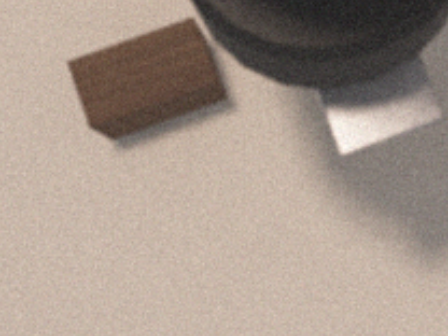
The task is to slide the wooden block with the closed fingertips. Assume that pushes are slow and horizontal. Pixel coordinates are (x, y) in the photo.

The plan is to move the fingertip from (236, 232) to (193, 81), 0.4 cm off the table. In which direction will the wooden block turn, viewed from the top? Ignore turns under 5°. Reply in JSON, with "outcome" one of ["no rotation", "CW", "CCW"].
{"outcome": "CCW"}
